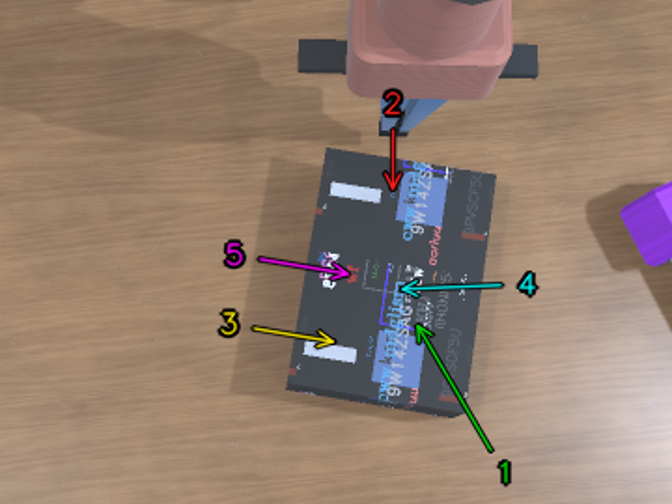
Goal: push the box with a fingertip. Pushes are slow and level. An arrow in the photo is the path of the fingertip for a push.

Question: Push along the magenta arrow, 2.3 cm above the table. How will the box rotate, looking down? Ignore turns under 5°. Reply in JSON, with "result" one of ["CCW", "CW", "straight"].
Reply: {"result": "straight"}

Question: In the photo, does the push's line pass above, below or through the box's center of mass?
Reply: Through it

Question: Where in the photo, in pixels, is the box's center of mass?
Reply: (389, 283)
